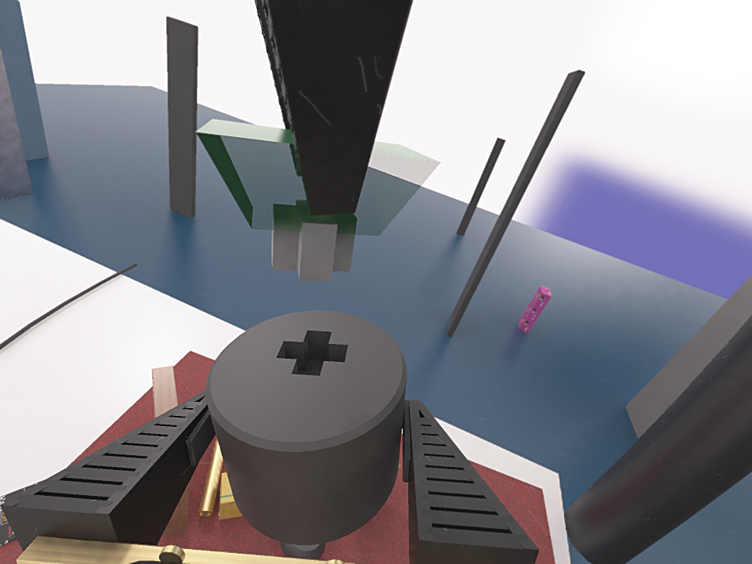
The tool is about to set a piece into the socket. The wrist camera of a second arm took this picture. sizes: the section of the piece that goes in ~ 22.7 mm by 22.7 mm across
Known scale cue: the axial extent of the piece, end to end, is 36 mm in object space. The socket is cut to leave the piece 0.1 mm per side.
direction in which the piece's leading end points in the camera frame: [-0.15, 0.89, 0.44]
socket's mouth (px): (313, 351)
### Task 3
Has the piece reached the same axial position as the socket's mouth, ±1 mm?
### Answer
no
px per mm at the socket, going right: 3.0
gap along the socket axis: 31.9 mm
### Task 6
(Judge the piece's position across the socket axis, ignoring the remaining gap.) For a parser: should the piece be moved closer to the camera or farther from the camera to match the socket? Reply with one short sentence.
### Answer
It should be moved closer to the camera.
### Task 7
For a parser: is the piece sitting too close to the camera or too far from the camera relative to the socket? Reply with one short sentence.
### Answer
It is too far from the camera.
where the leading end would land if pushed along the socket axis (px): (316, 347)
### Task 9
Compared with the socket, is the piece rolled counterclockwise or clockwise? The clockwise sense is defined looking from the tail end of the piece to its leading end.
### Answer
counterclockwise
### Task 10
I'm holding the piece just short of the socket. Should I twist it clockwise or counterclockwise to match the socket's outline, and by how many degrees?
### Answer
Clockwise, 18.7 degrees.
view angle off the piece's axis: 65.7 degrees
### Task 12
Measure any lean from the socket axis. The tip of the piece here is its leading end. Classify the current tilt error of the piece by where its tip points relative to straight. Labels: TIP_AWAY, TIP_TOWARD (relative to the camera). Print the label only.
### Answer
TIP_TOWARD
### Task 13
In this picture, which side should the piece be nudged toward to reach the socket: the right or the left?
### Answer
It should be nudged toward the left.
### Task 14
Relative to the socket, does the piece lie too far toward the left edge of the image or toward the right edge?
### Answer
It lies too far toward the right edge.
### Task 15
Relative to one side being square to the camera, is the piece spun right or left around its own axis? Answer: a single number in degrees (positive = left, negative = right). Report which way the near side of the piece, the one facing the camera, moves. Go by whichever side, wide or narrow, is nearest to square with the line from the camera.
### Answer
-8.4
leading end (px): (310, 264)
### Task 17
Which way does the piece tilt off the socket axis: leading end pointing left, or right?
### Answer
left
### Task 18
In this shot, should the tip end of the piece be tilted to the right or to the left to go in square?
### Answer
It should be tilted to the right.
